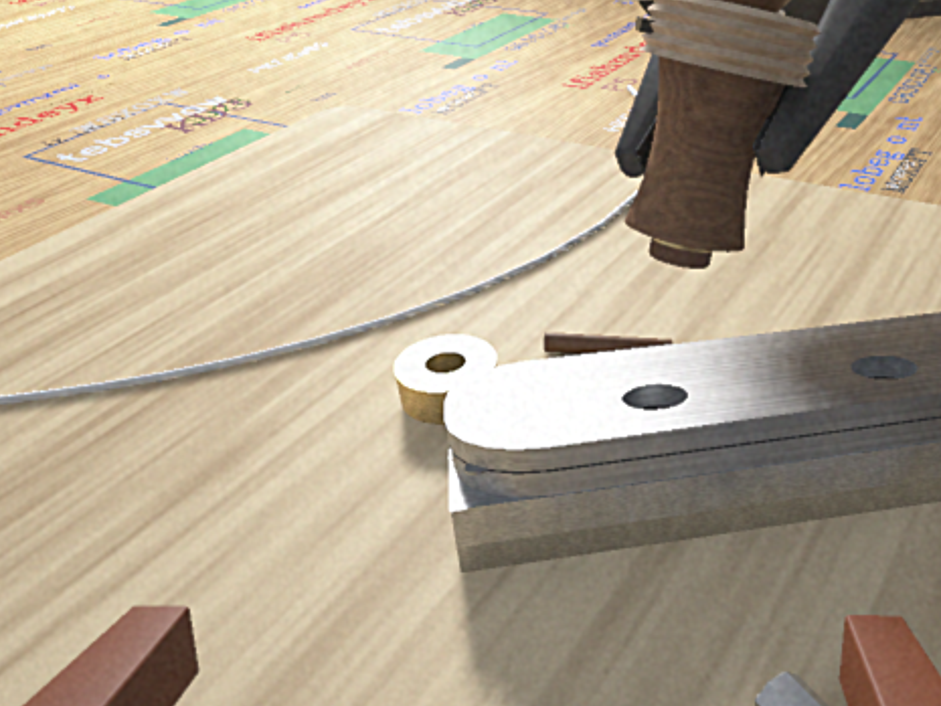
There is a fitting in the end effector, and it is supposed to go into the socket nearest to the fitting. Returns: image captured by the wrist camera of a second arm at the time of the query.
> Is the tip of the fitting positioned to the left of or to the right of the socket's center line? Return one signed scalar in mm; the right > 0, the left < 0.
6.6

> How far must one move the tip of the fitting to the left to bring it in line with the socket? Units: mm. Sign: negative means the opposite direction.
6.6

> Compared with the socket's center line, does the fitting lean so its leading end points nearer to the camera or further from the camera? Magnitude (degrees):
Nearer, 2°

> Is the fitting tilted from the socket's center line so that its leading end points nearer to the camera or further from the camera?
Nearer

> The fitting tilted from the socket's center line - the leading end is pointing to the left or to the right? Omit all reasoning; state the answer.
Left

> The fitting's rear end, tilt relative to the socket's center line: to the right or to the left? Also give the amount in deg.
Right, 15°

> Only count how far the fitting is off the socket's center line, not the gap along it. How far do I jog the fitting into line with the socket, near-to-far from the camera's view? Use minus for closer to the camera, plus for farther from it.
-11.1 mm

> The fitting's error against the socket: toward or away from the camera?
Away

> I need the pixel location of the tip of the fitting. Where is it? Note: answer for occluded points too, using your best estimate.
(678, 259)

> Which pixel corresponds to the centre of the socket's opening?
(654, 396)

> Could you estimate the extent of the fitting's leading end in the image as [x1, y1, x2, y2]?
[649, 251, 707, 269]

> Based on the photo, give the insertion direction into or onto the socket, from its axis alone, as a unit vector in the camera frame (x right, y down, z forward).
[0.06, 0.91, 0.40]

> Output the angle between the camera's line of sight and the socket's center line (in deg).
67°

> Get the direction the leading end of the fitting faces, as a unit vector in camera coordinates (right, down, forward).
[-0.20, 0.91, 0.36]

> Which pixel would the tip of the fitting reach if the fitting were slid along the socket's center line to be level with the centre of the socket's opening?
(683, 375)

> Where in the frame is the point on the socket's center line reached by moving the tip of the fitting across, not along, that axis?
(647, 276)
